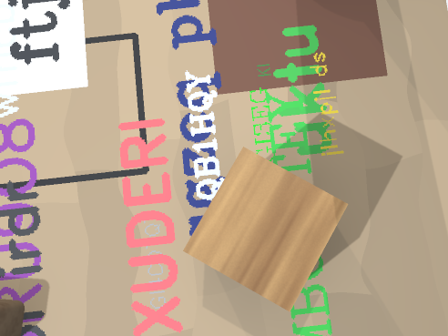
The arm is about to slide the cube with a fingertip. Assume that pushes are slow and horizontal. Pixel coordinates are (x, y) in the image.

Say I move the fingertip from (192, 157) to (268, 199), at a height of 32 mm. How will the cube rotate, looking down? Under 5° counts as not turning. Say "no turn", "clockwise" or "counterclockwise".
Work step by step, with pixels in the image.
In the image, it goes mostly right.
The center of mass is at (267, 230).
The push's line passes above the center of mass.
Pushing right, above the center of mass, turns it clockwise.
Answer: clockwise
